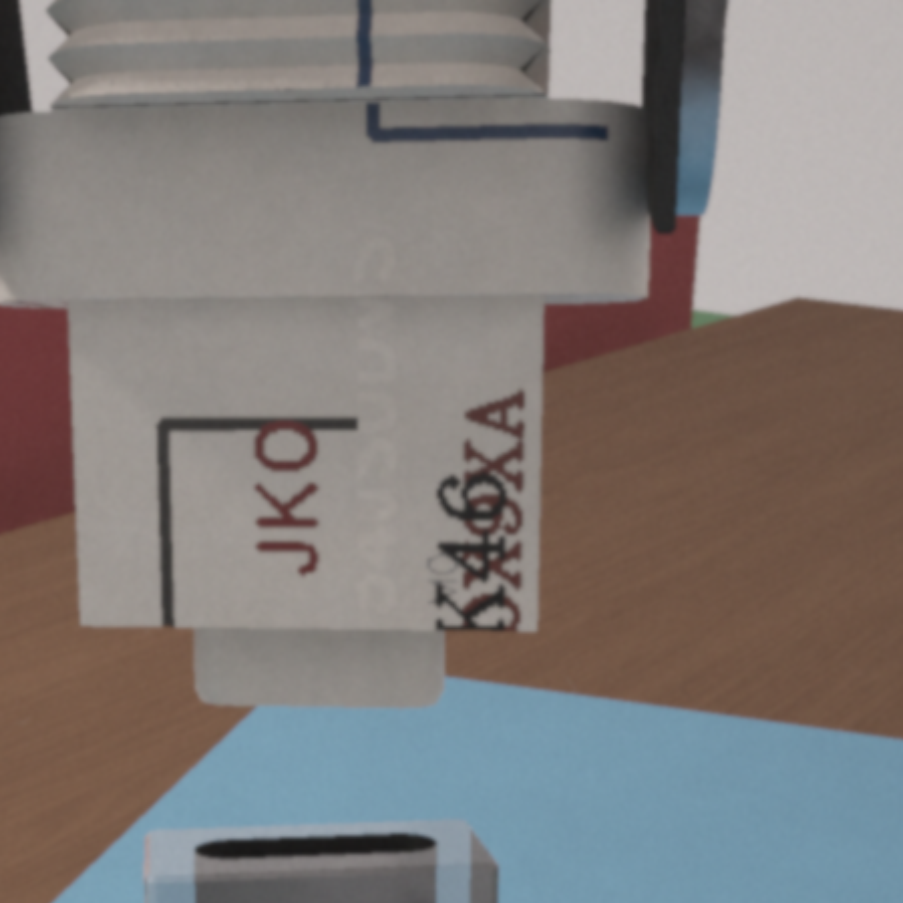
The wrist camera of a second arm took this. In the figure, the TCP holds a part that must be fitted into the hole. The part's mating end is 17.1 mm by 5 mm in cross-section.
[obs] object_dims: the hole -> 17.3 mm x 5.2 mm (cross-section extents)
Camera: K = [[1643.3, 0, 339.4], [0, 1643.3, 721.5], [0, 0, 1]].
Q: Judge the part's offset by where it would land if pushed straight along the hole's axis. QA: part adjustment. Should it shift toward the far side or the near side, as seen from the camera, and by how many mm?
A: Far side, 1.9 mm
